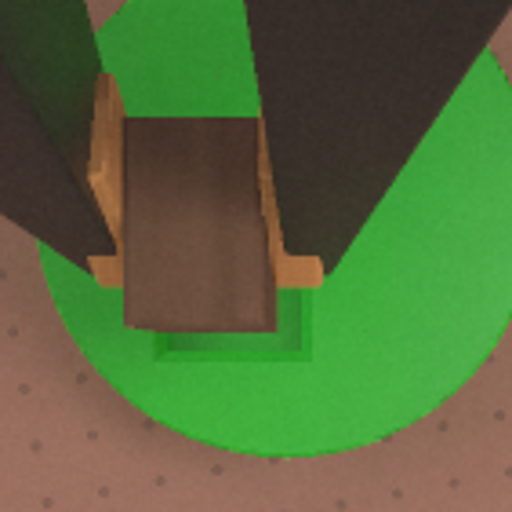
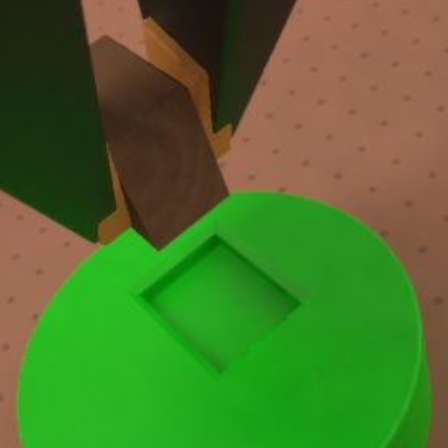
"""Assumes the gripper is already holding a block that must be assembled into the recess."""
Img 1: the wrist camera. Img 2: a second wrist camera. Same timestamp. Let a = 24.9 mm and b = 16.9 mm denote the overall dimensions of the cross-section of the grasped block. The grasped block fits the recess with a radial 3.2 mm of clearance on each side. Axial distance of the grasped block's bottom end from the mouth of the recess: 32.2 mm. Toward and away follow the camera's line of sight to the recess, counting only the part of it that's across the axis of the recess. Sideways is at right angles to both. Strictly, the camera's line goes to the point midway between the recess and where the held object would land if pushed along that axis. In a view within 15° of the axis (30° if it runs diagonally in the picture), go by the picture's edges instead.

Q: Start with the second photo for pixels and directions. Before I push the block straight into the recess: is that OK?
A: Yes. It's lined up and straight, so push it straight in.
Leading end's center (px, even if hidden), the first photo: [218, 245]
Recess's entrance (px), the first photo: [232, 259]
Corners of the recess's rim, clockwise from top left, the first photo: [165, 168], [299, 168], [300, 350], [166, 350]
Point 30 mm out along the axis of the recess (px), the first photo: [211, 239]
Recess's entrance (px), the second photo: [215, 293]
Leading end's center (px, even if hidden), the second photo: [158, 195]
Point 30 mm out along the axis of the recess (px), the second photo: [171, 202]
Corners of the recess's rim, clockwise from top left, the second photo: [135, 289], [213, 227], [300, 297], [217, 368]
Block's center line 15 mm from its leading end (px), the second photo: [129, 137]
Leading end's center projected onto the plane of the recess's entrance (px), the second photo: [207, 294]
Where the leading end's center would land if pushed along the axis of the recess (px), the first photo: [240, 266]
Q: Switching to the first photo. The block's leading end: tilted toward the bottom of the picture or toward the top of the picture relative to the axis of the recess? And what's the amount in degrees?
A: 0 deg
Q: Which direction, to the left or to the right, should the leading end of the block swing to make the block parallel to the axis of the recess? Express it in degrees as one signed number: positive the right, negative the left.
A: 0
